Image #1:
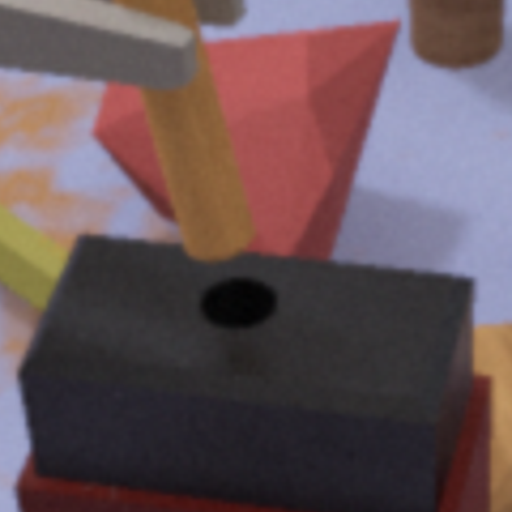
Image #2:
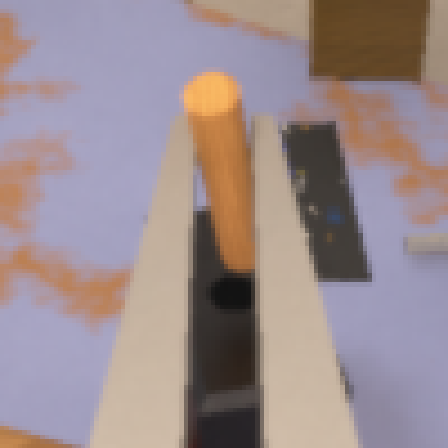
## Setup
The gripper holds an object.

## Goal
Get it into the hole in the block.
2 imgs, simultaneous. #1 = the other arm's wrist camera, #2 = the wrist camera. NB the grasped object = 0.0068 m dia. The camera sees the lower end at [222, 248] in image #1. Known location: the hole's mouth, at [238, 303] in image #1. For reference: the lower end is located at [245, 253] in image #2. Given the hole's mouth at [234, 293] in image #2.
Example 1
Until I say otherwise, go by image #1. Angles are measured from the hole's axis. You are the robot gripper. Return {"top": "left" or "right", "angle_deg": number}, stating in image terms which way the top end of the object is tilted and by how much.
{"top": "left", "angle_deg": 10}

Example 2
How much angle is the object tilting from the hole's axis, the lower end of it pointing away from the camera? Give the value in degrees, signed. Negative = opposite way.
-15

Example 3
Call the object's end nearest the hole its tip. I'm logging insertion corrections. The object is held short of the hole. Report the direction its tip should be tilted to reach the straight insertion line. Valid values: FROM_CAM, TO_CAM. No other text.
FROM_CAM
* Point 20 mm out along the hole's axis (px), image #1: [224, 137]
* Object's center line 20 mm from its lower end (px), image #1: [167, 51]
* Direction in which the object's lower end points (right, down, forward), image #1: [0.25, 0.79, 0.55]
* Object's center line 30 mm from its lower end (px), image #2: [216, 120]
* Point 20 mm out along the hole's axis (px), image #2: [234, 185]
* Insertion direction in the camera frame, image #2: [0.00, 0.84, 0.55]
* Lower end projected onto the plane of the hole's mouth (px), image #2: [244, 295]
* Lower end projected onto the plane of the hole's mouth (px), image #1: [228, 311]
